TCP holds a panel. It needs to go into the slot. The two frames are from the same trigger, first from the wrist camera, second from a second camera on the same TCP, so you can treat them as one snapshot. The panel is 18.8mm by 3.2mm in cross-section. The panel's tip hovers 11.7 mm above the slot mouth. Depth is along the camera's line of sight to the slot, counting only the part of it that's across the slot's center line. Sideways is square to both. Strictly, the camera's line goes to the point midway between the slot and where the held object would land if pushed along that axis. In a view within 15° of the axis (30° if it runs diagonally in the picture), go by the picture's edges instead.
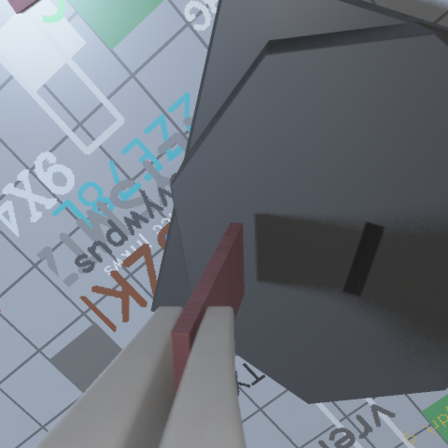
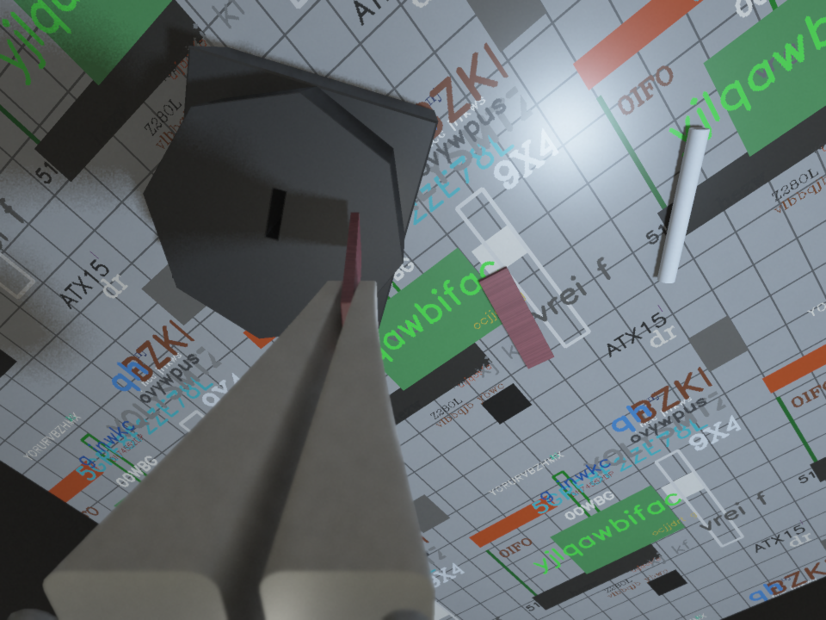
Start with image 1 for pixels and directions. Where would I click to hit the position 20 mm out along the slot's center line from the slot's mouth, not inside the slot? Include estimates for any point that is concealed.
[370, 288]
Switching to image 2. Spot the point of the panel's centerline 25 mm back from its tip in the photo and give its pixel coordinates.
[354, 261]
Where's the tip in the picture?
[356, 235]
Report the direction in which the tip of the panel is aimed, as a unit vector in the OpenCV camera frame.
[-0.07, -0.50, 0.87]
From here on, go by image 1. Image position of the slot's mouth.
[363, 260]
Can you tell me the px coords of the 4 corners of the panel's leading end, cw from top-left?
[230, 222], [242, 222], [244, 293], [232, 293]
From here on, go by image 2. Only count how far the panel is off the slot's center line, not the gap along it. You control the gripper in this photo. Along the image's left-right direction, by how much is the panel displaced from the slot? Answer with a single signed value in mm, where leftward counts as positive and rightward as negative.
-31 mm
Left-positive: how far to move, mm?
31 mm
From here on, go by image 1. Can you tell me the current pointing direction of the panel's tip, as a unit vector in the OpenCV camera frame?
[0.07, -0.42, 0.91]
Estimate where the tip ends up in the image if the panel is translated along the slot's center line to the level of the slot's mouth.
[240, 243]
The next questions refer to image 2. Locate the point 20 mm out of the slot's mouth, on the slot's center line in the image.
[262, 230]
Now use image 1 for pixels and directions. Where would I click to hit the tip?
[237, 258]
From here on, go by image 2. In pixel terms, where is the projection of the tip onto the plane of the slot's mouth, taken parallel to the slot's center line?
[359, 226]
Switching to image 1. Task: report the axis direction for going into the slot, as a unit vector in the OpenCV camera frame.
[0.00, -0.46, 0.89]
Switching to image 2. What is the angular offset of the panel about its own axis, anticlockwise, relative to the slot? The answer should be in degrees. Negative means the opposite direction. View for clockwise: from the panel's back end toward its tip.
+16
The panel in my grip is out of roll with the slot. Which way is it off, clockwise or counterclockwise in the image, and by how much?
Counterclockwise, by 16°.
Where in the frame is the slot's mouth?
[275, 215]
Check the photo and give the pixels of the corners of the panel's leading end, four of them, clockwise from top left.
[350, 212], [359, 211], [361, 258], [353, 258]
